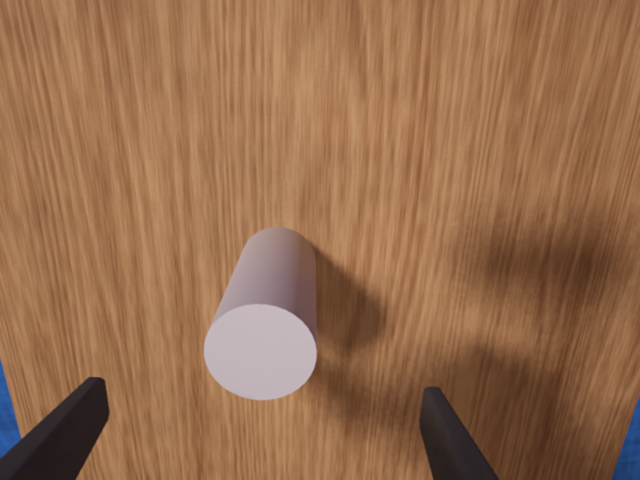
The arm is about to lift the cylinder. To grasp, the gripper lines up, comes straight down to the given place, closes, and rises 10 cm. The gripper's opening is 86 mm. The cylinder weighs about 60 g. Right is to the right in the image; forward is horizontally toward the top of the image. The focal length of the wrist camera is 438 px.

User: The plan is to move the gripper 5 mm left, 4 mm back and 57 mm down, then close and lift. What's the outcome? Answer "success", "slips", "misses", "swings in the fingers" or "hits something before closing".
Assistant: success

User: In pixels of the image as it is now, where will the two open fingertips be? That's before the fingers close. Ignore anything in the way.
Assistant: (159, 308) and (375, 316)
